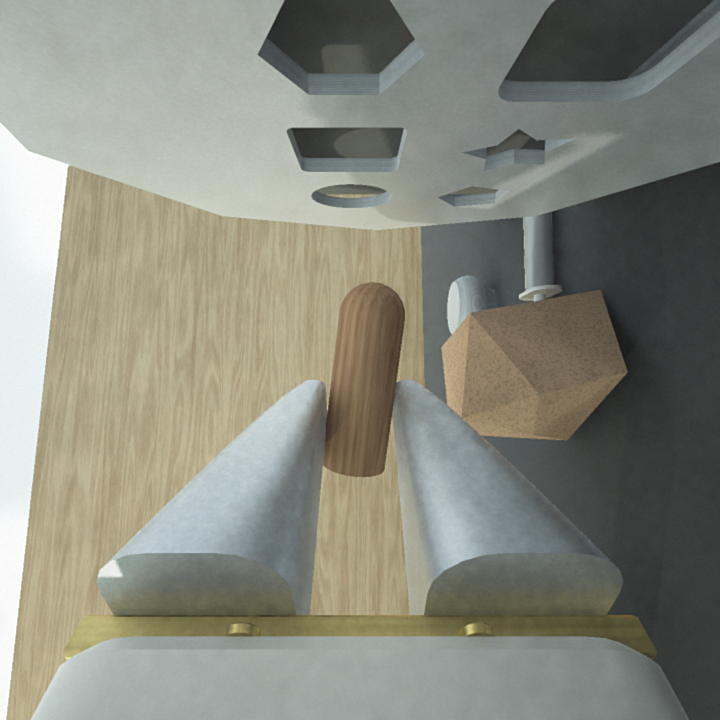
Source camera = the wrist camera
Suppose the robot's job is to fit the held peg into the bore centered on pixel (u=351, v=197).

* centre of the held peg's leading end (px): (376, 283)
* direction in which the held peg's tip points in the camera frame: [0.12, -0.99, -0.10]
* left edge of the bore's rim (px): (311, 197)
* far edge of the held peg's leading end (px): (376, 283)
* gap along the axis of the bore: 20.8 mm
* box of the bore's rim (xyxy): [311, 184, 391, 208]
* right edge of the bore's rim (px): (391, 197)
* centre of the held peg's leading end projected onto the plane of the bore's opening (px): (376, 211)
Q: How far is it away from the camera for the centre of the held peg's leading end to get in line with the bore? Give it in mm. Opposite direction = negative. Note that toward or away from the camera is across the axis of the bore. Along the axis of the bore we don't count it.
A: -14.0
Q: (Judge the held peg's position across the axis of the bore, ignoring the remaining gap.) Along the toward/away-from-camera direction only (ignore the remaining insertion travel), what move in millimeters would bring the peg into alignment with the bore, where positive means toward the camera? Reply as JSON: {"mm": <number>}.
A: {"mm": 14.0}
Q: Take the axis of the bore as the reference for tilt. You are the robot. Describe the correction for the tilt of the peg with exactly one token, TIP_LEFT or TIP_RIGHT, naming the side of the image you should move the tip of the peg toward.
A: TIP_LEFT
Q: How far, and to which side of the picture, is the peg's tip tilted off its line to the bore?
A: 7° to the right
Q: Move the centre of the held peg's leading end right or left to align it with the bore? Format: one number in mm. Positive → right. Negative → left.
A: -7.0
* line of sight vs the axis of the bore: 74°
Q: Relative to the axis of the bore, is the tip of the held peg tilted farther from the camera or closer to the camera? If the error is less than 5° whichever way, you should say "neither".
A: neither
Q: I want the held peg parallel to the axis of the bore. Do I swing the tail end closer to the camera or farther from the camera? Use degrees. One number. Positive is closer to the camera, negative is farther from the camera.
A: -1
